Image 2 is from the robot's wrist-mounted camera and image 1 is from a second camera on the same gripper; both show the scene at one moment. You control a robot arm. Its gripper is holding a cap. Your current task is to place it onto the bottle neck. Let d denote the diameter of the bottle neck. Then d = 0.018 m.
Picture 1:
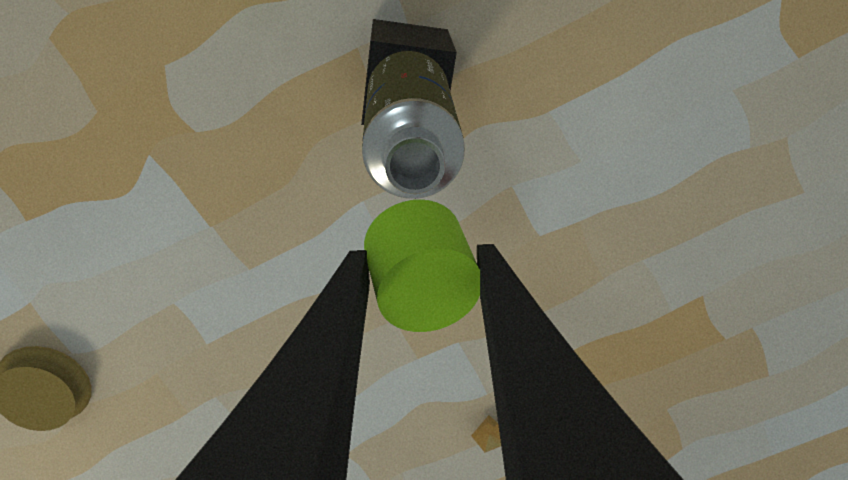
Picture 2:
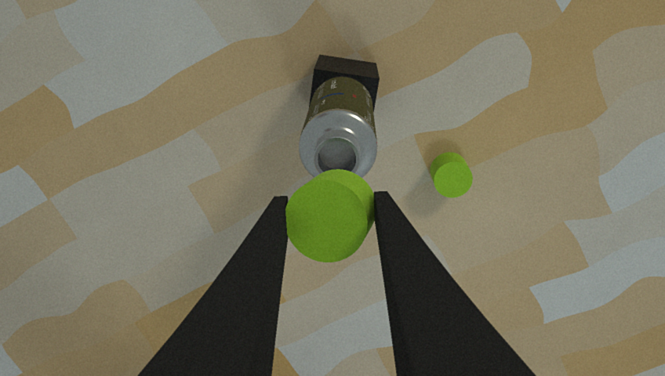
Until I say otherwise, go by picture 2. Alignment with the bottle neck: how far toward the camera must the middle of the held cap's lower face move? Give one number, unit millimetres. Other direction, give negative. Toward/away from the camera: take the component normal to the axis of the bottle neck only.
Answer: -0.9
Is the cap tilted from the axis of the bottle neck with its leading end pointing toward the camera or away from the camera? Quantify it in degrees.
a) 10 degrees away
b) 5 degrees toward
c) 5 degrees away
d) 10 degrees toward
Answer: a
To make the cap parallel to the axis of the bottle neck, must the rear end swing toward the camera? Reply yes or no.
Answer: no
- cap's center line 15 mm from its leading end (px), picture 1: (426, 280)
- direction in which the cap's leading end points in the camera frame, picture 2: [0.21, -0.19, 0.96]
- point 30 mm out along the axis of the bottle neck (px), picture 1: (418, 207)
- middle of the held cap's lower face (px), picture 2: (339, 206)
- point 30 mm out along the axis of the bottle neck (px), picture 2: (334, 188)
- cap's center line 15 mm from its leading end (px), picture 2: (328, 218)
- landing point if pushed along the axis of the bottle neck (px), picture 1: (408, 168)
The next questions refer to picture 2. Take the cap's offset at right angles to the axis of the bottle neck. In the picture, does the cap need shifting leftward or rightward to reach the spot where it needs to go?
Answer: It needs shifting leftward.
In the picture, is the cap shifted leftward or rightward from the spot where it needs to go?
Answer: It's shifted rightward.
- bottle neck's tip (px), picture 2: (336, 159)
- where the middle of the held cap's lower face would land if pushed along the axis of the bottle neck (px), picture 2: (342, 157)
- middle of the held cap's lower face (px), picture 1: (412, 240)
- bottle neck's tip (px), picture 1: (414, 166)
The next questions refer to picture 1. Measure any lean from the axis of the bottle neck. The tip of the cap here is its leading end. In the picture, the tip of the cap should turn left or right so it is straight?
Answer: right
